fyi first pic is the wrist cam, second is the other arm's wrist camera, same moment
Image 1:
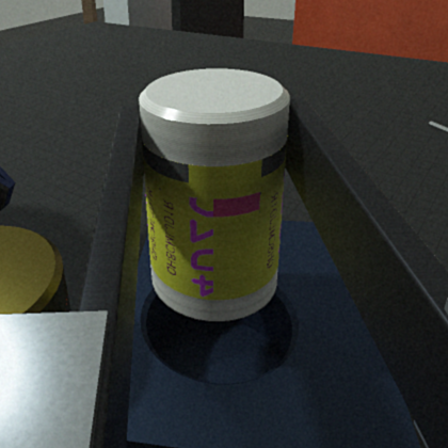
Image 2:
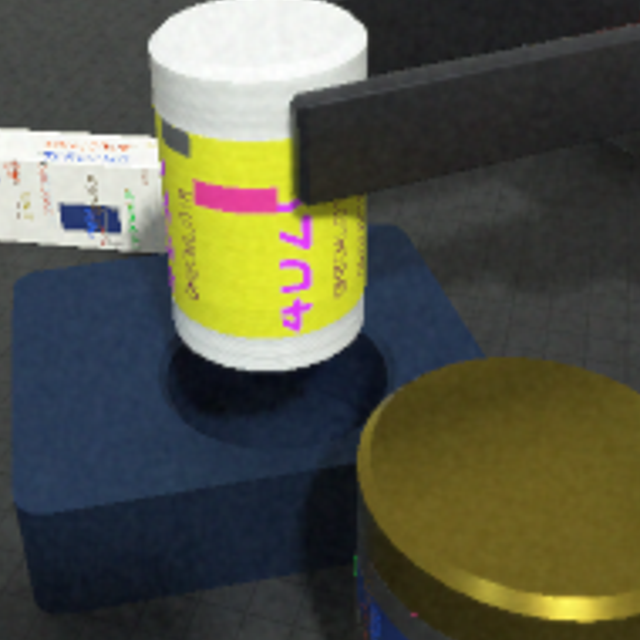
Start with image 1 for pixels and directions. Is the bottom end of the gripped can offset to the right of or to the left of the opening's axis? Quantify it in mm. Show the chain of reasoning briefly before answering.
Bottom at [213, 278], opening at [217, 315]
Gap along the axis ≈ 15.2 mm
Pushed straight in, it lands at [213, 311]
Its miss has a component of 4.3 px left
Scale that way ≈ 2.86 px/mm
Offset = 4.3 / 2.86 = 1.5 mm
Answer: 1.5 mm left
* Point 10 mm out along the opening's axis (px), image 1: [217, 293]
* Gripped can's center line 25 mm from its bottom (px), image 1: [213, 216]
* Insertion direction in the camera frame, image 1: [0.05, 0.91, 0.42]
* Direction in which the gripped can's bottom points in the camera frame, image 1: [0.05, 0.91, 0.42]
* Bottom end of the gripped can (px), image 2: [268, 317]
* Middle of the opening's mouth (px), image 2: [276, 365]
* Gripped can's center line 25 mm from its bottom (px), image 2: [264, 220]
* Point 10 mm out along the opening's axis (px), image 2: [274, 330]
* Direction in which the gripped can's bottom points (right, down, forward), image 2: [0.06, 0.88, 0.47]
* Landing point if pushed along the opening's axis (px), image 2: [270, 371]

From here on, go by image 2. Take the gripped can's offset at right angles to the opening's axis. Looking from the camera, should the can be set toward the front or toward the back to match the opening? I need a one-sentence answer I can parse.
It should be set toward the back.

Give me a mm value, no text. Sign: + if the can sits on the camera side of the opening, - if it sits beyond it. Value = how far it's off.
1.9
